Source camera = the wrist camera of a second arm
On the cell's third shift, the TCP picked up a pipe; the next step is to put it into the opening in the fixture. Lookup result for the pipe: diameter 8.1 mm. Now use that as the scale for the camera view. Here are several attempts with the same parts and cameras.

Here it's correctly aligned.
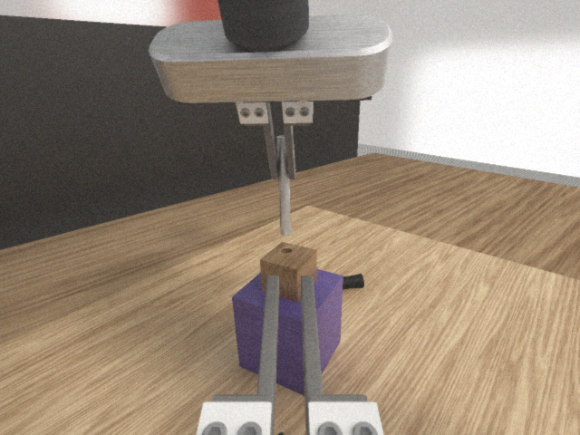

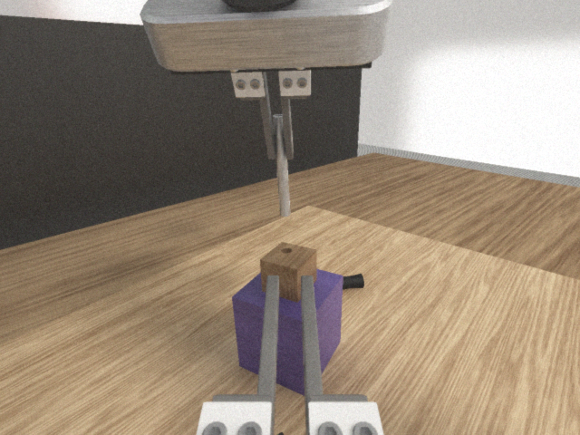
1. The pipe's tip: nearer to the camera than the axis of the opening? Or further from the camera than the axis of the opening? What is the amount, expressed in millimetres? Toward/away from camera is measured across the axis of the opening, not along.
Further, 3.5 mm
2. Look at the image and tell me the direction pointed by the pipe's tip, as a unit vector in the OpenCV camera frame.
[0.05, 0.87, 0.48]

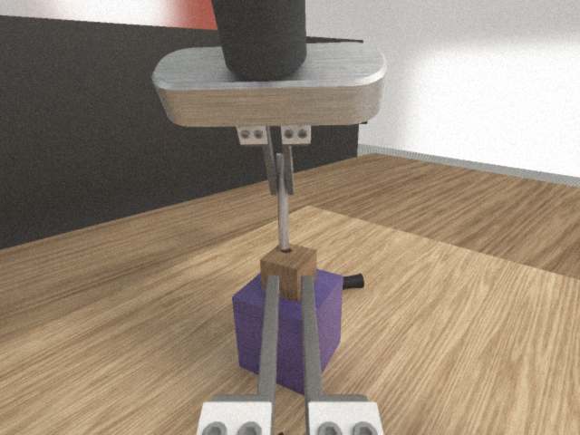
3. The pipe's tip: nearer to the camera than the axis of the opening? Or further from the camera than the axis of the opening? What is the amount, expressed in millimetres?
Further, 1.2 mm
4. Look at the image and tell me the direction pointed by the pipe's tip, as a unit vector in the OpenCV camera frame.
[0.02, 0.92, 0.38]

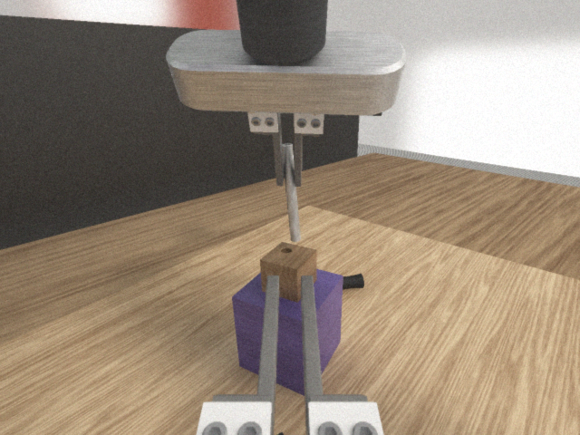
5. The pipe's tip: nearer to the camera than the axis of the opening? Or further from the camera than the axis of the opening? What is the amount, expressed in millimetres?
Further, 1.1 mm
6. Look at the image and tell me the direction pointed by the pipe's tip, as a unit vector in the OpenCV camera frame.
[0.09, 0.92, 0.38]

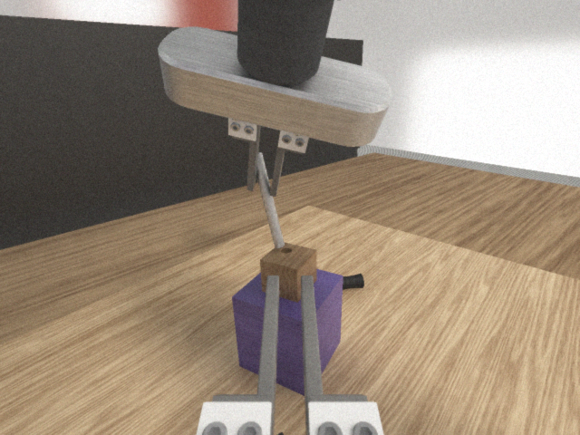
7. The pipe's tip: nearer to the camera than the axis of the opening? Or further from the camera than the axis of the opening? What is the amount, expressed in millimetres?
Further, 0.8 mm
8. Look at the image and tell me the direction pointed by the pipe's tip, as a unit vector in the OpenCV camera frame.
[0.21, 0.91, 0.36]

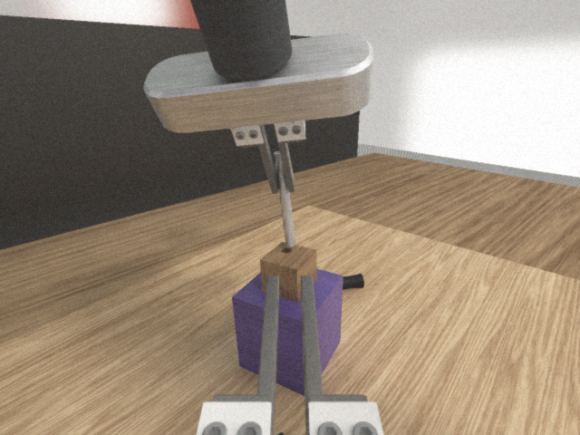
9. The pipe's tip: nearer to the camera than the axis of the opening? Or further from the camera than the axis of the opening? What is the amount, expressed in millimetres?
Further, 3.1 mm
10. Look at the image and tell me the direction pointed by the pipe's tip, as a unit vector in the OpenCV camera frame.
[0.11, 0.92, 0.39]

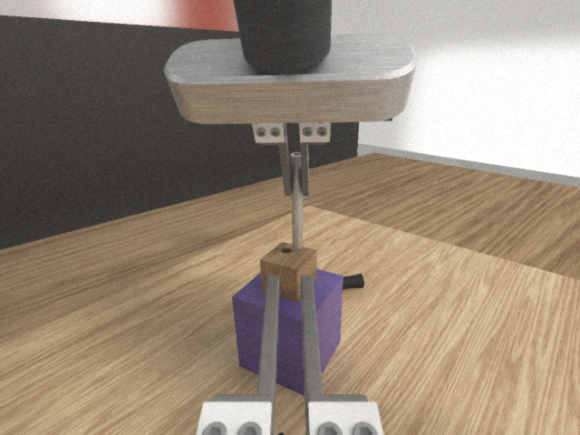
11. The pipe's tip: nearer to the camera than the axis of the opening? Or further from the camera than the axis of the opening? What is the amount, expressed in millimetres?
Nearer, 3.6 mm
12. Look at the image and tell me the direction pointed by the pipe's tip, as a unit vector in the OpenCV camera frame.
[0.02, 0.87, 0.50]

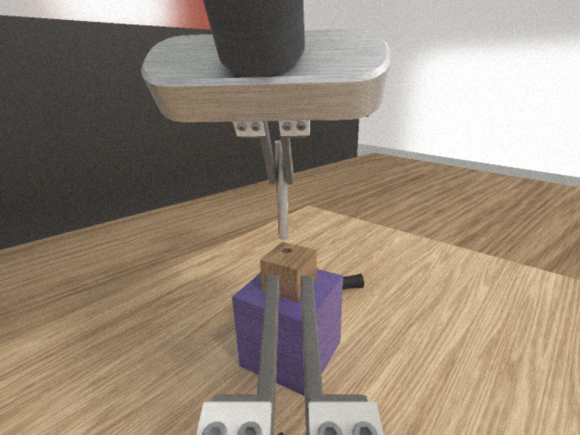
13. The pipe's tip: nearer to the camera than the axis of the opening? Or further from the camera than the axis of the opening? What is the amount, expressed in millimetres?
Further, 0.1 mm
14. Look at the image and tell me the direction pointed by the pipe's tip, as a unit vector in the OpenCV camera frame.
[0.03, 0.92, 0.39]
